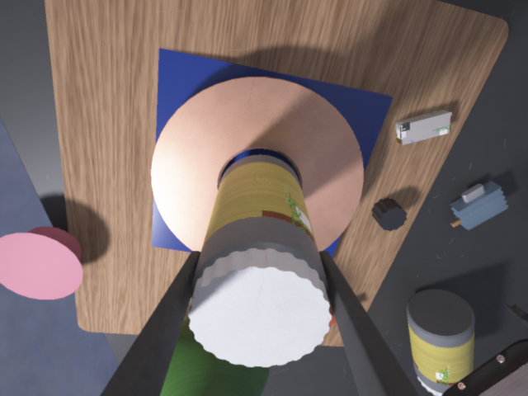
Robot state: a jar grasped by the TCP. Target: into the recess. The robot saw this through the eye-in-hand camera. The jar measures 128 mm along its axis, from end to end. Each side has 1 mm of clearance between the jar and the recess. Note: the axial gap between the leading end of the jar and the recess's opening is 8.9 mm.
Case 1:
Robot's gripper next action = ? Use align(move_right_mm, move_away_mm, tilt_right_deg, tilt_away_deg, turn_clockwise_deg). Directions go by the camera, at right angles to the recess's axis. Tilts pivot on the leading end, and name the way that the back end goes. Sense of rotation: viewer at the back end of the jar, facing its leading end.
align(0.0, 0.0, 0, 0, 0)
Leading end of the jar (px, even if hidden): (259, 192)
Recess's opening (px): (259, 187)
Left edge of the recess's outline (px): (219, 187)
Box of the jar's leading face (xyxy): [221, 156, 297, 224]
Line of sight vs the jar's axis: 26.3°
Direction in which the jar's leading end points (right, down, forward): [0.00, -0.46, 0.89]
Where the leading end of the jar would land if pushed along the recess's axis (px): (259, 187)
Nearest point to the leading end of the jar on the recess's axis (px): (259, 192)
